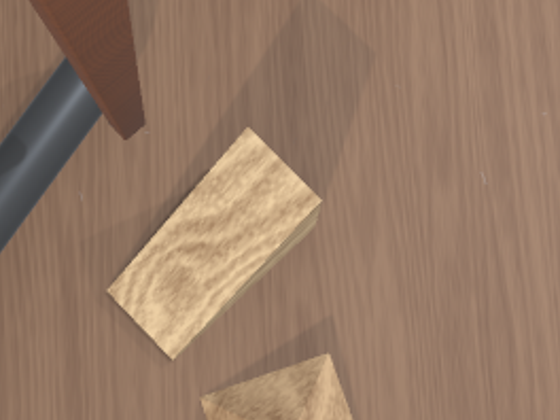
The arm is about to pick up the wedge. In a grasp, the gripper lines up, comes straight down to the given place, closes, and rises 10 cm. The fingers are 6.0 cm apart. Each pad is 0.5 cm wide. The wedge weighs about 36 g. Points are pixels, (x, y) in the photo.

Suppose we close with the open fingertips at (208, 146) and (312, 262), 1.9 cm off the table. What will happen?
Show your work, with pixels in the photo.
Way in: clear.
The fingers overlap it by 1.5 cm from their tips.
Width at the pads: 3.7 cm
Once gripped, the pads press on it head-on.
Weight: about 36 g
Center of mass: (231, 232), 1.5 cm horizontally from the middle of where it's gripped
The pads can hold that.
Answer: It's held firmly, and lifts cleanly.
